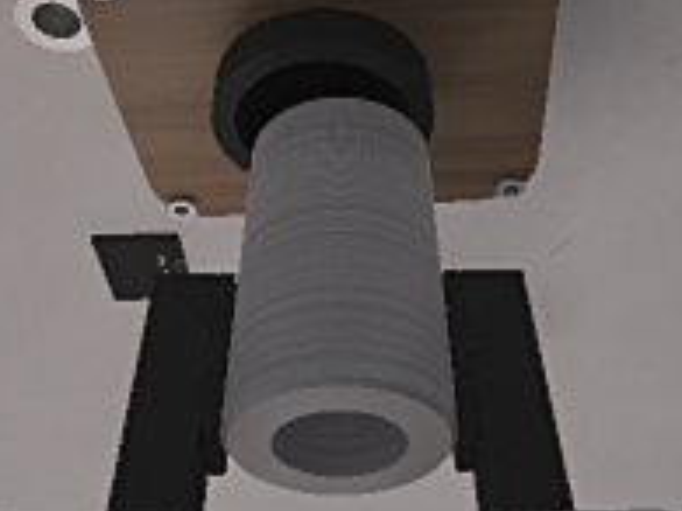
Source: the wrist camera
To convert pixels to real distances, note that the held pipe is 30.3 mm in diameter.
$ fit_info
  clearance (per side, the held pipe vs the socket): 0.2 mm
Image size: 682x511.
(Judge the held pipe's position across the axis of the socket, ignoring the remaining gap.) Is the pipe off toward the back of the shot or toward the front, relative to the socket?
Toward the back
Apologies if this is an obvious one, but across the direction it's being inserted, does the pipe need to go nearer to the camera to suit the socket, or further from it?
nearer
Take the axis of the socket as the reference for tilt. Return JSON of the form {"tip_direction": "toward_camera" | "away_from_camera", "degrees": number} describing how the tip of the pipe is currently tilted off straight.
{"tip_direction": "away_from_camera", "degrees": 4.7}
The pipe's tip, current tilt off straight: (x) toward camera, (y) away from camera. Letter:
y
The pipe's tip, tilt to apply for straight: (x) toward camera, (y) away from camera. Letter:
x
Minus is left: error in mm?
3.0 mm
